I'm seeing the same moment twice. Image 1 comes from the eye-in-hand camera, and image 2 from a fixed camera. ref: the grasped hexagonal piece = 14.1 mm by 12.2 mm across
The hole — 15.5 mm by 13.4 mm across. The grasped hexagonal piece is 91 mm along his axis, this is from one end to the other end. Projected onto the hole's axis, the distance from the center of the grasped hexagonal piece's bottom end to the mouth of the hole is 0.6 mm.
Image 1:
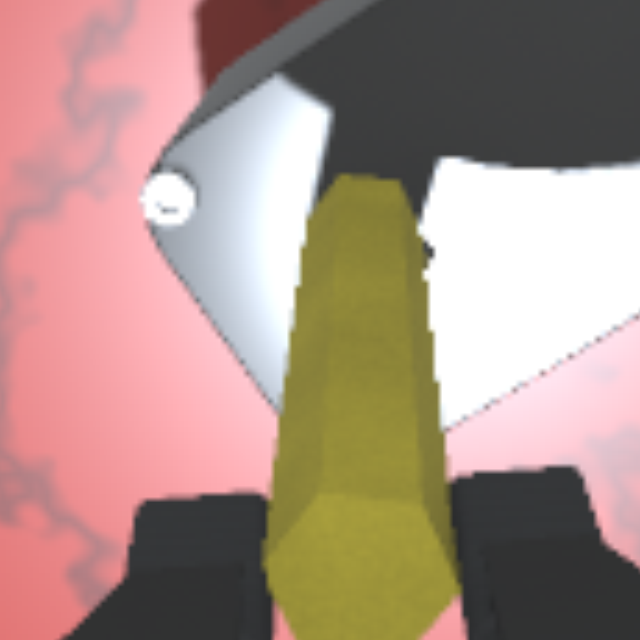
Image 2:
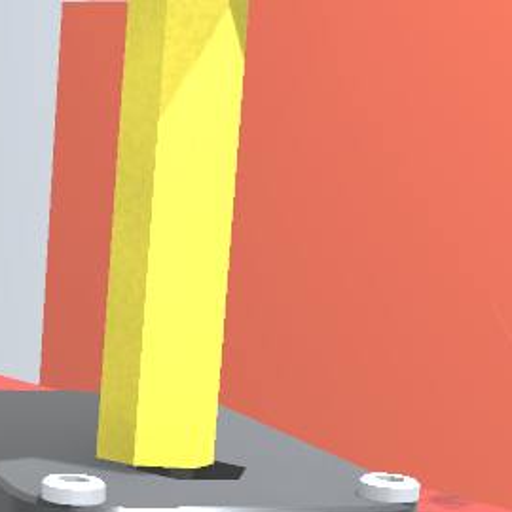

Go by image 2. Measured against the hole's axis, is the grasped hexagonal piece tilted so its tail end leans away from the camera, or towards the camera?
away
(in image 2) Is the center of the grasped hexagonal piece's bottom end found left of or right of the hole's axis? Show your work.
Leading end at (154, 460), hole at (186, 467)
Gap along the axis ≈ 0.6 mm
Pushed straight in, it lands at (154, 465)
Its miss has a component of 32.4 px left
Scale that way ≈ 8.4 px/mm
Offset = 32.4 / 8.4 = 3.9 mm
Answer: left
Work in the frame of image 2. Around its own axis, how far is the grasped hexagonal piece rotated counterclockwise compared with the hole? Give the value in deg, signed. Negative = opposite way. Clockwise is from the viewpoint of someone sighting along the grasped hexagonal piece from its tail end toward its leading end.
-11
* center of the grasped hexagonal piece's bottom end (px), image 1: (363, 227)
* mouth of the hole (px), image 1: (371, 256)
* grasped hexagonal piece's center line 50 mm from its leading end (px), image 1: (362, 373)
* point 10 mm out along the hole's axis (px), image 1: (365, 282)
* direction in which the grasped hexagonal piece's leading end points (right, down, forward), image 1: [0.03, -0.28, 0.96]
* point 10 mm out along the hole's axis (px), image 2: (193, 384)
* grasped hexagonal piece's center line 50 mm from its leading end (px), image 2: (186, 33)
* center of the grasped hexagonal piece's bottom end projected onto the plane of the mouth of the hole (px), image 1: (364, 226)
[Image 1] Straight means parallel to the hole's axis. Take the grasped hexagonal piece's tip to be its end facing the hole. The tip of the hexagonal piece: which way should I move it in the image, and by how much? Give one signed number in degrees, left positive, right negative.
-4°
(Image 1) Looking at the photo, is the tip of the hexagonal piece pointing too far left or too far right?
It's pointing too far left.
